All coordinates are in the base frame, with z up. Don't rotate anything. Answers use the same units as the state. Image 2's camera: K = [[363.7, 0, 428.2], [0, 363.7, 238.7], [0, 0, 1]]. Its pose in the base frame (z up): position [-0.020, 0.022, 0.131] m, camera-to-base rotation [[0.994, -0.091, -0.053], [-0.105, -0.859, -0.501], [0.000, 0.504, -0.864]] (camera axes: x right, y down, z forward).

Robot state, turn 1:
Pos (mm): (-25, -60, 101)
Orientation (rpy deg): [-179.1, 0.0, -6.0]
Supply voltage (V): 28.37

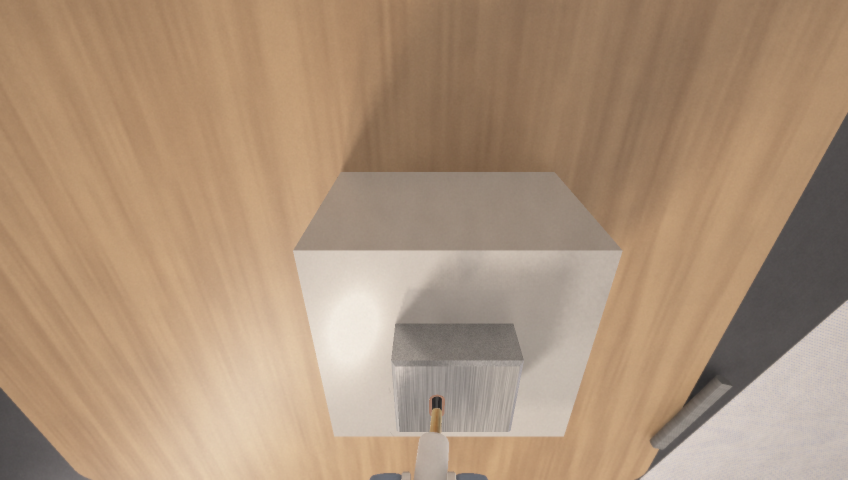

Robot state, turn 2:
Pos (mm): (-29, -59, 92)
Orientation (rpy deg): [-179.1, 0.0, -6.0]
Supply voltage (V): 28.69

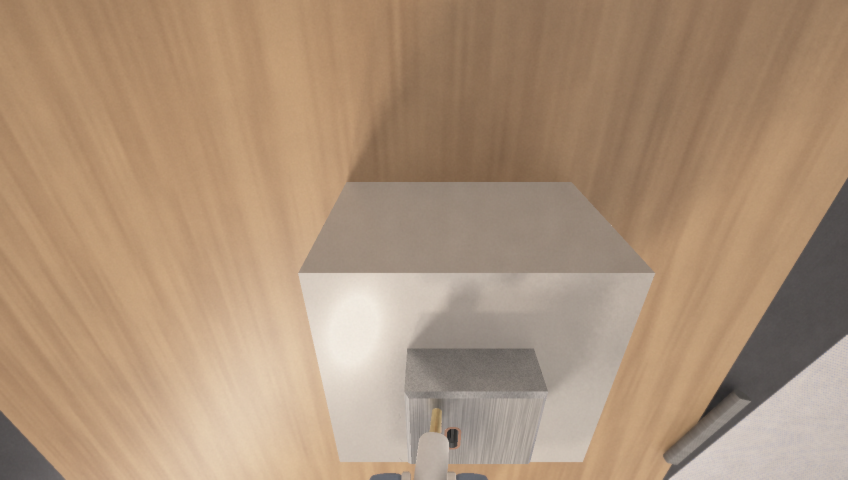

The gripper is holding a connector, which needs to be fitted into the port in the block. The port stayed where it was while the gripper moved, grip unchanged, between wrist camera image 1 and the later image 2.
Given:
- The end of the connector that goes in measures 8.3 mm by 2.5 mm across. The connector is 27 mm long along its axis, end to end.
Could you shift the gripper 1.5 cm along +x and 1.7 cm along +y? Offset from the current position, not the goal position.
(15, 17, 0)

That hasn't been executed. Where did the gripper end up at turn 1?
(-25, -60, 101)
